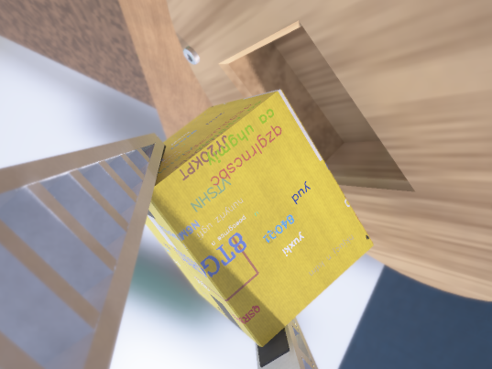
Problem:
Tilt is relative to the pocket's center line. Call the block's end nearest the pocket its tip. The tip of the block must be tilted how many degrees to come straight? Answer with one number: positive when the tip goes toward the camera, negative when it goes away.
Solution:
+2°
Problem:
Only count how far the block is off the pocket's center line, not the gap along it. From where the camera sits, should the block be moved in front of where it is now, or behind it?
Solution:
behind
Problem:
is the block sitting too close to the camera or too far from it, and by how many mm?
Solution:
too close to the camera, 2.0 mm
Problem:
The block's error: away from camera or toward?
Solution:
Toward the camera.
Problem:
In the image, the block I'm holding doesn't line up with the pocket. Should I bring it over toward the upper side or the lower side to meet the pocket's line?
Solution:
upper
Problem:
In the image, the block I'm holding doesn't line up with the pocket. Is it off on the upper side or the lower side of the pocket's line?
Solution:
lower
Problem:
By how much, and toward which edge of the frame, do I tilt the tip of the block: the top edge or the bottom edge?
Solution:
5° toward the top edge
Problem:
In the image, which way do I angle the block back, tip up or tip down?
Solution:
Tip up
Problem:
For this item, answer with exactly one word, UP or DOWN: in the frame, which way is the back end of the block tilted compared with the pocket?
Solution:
UP
